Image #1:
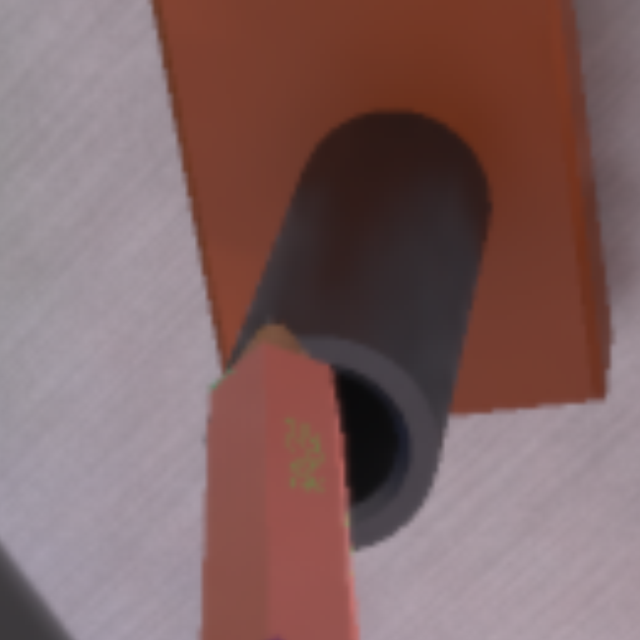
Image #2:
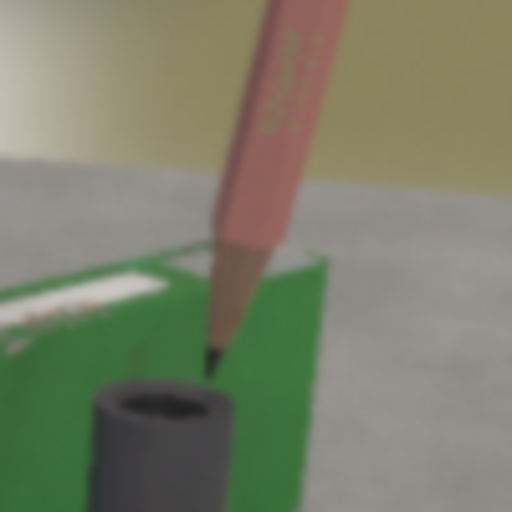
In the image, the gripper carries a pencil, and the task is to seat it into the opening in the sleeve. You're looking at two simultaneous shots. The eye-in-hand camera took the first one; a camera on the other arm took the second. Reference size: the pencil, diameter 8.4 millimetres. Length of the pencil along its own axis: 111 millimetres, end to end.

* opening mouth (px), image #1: [321, 447]
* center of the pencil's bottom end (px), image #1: [273, 323]
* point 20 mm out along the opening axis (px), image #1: [281, 582]
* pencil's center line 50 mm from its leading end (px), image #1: [281, 622]
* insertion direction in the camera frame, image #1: [0.14, -0.53, 0.84]
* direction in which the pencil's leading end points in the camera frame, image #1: [0.00, -0.46, 0.89]
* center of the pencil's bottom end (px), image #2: [207, 379]
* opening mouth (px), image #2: [164, 400]
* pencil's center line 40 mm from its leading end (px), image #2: [300, 29]
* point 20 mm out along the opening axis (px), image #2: [179, 221]
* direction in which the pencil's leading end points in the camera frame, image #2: [-0.20, 0.86, 0.47]
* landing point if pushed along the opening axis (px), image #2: [207, 381]
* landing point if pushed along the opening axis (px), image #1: [273, 322]
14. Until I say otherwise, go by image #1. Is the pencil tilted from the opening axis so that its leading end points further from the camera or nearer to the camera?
further
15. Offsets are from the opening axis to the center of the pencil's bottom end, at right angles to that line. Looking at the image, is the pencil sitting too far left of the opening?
Yes
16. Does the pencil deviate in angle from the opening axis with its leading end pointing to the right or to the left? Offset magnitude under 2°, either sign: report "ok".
left
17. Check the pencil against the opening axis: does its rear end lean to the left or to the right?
right
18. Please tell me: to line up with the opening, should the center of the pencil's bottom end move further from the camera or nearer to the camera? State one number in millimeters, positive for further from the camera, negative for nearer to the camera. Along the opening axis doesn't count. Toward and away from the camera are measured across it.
7.4
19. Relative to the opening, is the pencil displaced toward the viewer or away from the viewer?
Toward the viewer
